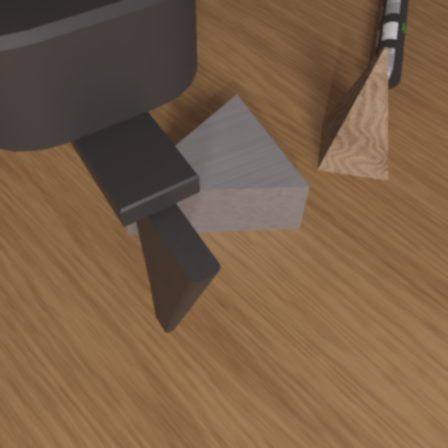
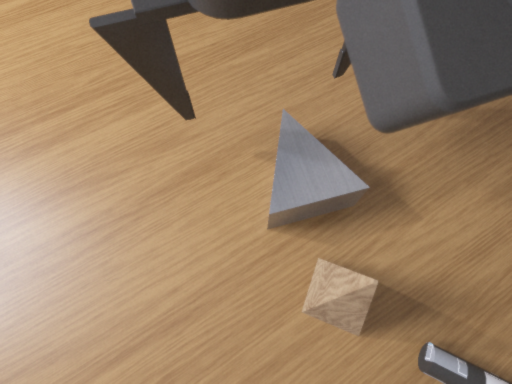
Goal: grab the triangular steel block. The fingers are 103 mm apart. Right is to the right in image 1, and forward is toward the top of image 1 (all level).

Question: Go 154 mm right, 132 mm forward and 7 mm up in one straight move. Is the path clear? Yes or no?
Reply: Yes
